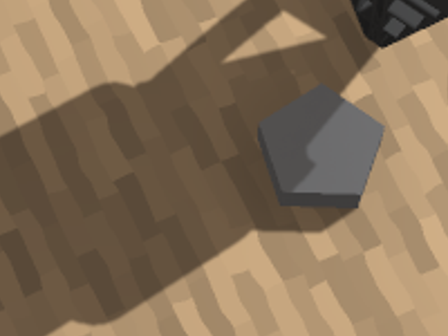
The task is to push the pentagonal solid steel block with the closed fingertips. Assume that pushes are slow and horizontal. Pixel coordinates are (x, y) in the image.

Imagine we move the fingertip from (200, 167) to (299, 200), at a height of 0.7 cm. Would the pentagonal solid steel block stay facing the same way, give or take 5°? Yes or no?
No
